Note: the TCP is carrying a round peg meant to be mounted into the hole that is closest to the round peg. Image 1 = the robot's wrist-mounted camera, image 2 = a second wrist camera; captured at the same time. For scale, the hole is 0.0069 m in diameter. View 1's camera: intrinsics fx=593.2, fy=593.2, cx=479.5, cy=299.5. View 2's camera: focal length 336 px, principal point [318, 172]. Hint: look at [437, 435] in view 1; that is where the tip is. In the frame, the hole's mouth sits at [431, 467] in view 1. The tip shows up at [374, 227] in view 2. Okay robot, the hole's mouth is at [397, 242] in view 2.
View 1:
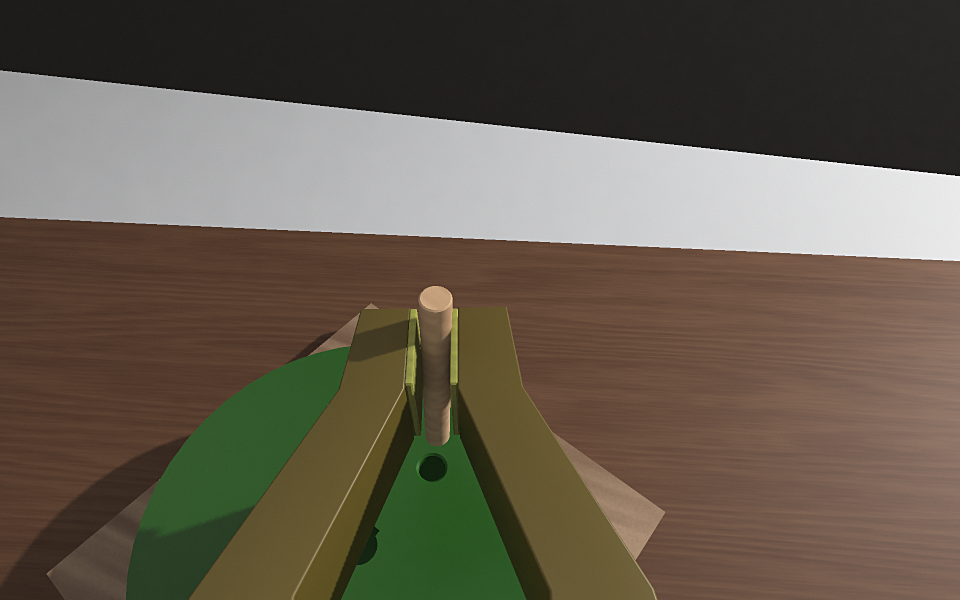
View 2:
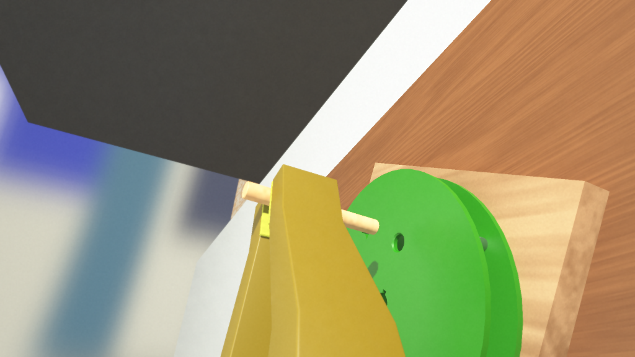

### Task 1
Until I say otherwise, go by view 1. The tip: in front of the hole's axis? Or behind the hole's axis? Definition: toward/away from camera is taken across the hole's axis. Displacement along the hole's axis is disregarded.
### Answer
behind

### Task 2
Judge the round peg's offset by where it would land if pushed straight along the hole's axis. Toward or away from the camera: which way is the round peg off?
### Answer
Away from the camera

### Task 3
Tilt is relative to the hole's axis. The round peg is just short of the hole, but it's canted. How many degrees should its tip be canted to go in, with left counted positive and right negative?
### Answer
-3°

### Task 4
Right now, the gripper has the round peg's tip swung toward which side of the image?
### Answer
Left
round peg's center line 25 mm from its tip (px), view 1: [436, 381]
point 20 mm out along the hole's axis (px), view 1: [426, 431]
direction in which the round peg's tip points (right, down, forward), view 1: [-0.05, 0.63, 0.77]
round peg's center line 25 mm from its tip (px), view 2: [318, 211]
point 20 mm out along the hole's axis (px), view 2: [355, 232]
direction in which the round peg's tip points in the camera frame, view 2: [0.87, 0.30, 0.39]
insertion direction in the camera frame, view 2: [0.89, 0.27, 0.36]
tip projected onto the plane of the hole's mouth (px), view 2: [399, 233]
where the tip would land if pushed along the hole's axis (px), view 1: [439, 456]
